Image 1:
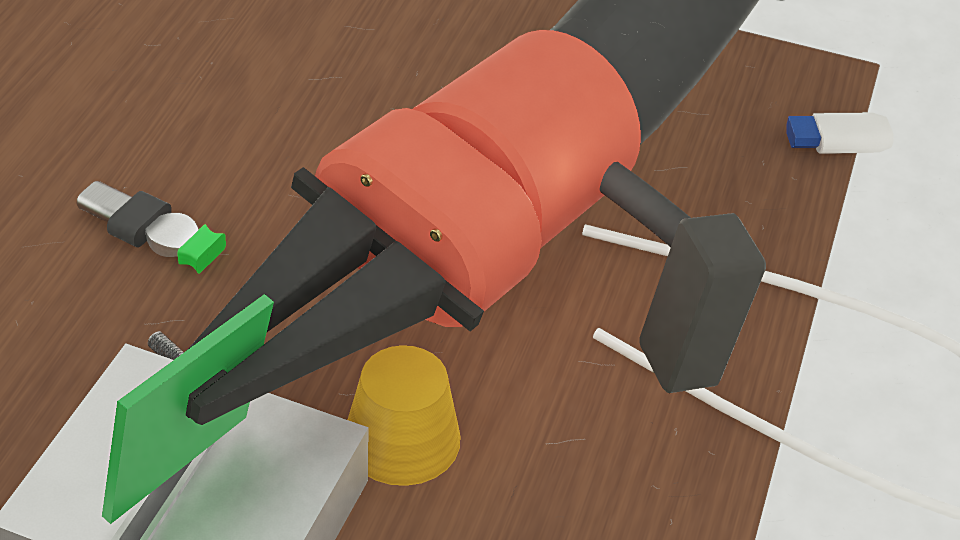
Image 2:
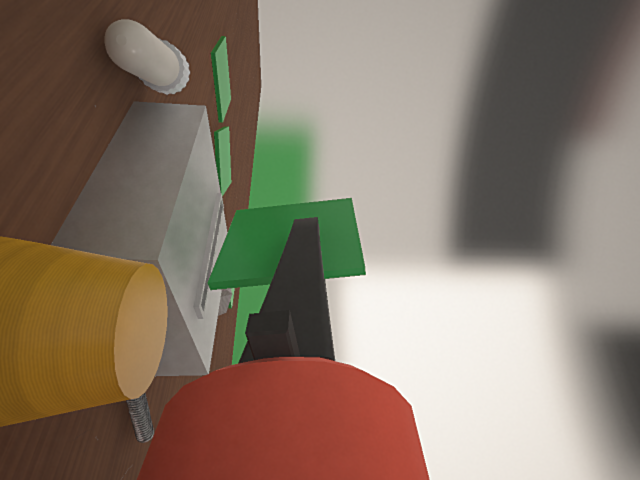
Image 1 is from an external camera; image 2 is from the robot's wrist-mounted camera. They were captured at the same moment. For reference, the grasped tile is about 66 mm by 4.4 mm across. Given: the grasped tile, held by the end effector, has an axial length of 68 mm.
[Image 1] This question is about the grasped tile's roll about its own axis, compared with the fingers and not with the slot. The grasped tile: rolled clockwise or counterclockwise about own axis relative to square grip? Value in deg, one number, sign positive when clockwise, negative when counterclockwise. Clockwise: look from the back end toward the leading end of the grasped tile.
0.0
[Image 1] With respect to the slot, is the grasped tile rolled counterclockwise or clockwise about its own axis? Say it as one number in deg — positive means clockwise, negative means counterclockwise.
16.8
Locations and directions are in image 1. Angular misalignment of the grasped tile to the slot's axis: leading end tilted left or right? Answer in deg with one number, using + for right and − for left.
-9.6
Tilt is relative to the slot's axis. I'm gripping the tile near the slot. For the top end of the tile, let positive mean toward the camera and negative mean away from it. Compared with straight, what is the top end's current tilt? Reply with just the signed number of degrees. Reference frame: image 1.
6.2
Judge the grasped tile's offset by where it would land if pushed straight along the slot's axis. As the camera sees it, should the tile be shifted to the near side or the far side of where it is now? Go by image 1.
the far side
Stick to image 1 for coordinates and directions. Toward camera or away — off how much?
2.7 mm toward the camera.
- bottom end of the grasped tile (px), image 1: (176, 465)
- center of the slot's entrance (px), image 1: (175, 469)
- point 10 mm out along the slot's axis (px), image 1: (173, 452)
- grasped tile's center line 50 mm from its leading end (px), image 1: (192, 382)
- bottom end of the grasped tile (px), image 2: (225, 244)
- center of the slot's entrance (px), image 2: (213, 249)
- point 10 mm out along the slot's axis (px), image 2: (233, 249)
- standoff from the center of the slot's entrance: 5.8 mm
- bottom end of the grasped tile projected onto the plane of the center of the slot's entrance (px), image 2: (213, 244)
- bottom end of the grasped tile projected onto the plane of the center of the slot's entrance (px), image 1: (177, 475)
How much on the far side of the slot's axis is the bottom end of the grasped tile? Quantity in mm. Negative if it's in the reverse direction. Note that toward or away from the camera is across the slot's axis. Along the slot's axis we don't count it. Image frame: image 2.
-0.1
